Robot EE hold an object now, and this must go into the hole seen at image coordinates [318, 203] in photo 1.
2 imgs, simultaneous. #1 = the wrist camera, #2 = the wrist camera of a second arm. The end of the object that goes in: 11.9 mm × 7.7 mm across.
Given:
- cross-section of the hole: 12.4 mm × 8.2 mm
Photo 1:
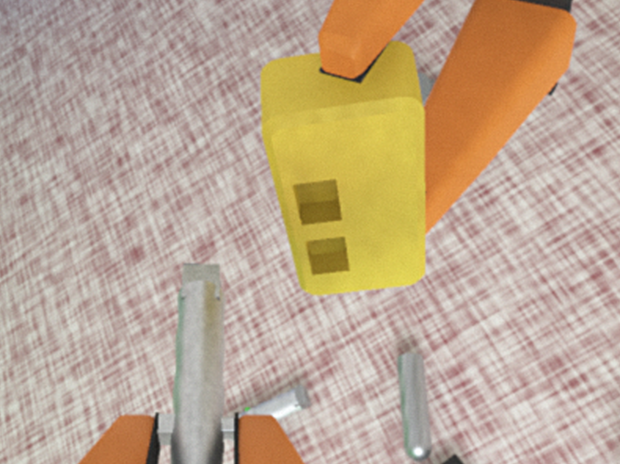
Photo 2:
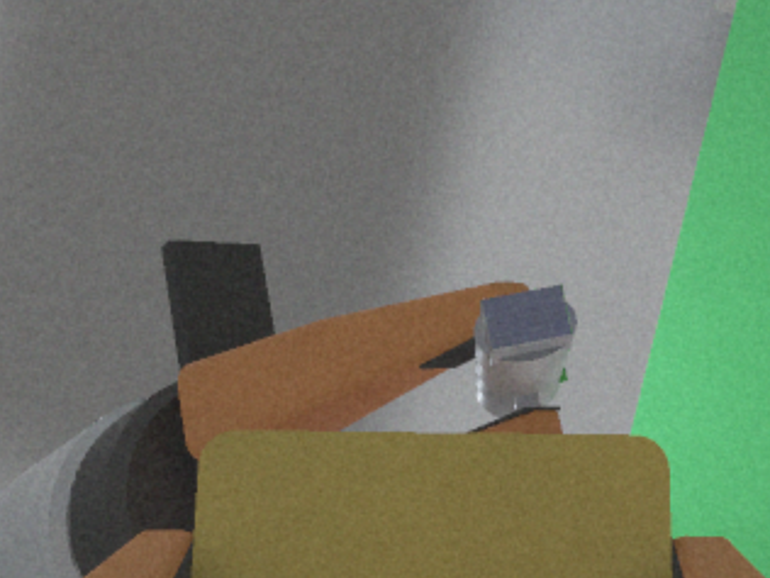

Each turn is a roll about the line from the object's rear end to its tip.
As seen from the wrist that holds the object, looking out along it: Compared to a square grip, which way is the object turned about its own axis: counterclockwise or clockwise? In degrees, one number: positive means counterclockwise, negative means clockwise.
0
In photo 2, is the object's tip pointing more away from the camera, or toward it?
Toward
